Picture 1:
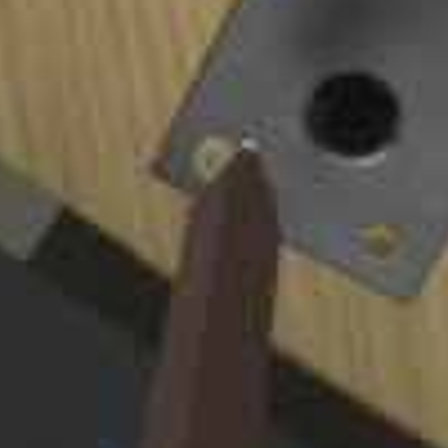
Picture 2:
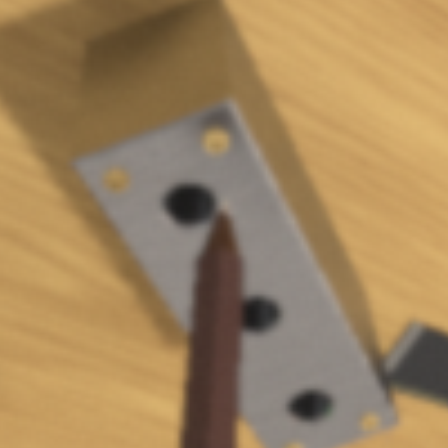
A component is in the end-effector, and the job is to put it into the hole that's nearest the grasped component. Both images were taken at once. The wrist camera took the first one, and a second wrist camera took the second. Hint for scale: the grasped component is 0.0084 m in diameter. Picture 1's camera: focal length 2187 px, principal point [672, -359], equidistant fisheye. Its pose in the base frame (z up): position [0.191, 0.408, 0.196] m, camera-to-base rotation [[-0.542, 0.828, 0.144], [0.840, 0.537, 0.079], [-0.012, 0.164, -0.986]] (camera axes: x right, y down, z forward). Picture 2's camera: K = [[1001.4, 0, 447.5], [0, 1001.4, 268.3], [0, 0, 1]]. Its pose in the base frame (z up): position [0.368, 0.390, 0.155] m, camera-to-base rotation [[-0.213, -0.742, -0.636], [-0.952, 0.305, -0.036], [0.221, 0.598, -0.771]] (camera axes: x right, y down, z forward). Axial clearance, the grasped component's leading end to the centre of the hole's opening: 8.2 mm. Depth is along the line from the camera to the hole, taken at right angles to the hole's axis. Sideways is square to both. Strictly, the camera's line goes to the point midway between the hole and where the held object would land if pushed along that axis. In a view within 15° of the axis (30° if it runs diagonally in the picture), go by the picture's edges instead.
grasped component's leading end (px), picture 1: [248, 143]
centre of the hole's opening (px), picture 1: [352, 118]
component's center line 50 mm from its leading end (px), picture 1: [207, 412]
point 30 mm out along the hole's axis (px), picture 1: [298, 251]
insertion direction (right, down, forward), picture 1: [0.01, -0.16, 0.99]
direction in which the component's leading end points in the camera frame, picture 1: [-0.12, -0.17, 0.98]
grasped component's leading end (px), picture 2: [224, 201]
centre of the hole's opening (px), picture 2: [189, 206]
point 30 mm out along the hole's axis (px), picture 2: [194, 315]
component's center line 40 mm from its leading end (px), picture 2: [212, 383]
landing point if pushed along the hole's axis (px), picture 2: [221, 175]
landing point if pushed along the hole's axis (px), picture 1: [265, 110]

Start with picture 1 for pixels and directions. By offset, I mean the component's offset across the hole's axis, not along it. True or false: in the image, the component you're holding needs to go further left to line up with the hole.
False

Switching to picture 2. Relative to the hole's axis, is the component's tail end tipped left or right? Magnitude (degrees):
left, 5.2 deg
